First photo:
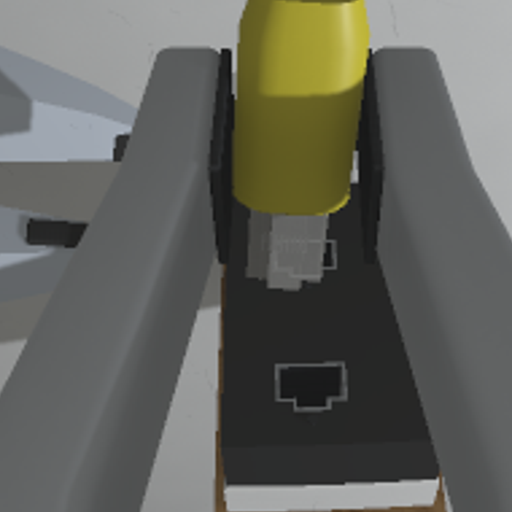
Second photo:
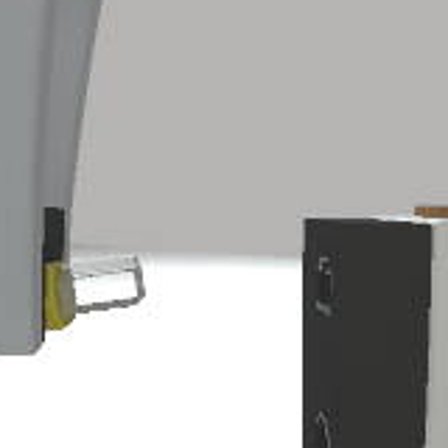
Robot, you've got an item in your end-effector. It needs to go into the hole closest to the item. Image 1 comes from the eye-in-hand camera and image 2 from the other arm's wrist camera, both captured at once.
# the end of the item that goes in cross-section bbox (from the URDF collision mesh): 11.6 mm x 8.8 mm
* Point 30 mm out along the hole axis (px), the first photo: [313, 284]
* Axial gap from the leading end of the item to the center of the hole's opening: 37.1 mm
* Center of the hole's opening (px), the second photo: [323, 289]
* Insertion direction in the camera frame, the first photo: [0.00, 0.76, 0.65]
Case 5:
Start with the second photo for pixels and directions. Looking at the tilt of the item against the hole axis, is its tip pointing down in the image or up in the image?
Up
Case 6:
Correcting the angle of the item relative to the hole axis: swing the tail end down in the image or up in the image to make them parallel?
Up
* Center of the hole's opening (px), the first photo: [311, 382]
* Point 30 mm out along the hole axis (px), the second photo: [176, 291]
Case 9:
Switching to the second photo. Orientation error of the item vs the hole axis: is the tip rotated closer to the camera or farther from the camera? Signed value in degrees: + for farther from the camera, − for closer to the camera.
-6
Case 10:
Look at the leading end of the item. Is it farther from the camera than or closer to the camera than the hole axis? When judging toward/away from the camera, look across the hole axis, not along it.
Closer
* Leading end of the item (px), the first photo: [283, 266]
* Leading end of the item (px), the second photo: [140, 283]
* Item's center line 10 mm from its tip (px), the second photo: [90, 290]
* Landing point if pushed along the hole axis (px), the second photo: [329, 281]
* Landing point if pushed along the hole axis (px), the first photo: [286, 392]
